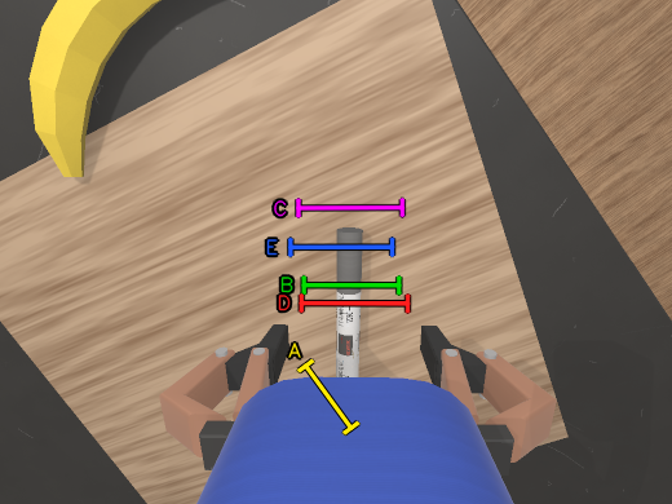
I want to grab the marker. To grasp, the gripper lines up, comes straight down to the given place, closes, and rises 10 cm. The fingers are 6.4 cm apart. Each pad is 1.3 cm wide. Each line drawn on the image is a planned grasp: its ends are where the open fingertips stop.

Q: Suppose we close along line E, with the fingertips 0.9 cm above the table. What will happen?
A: It's held firmly, and lifts cleanly.
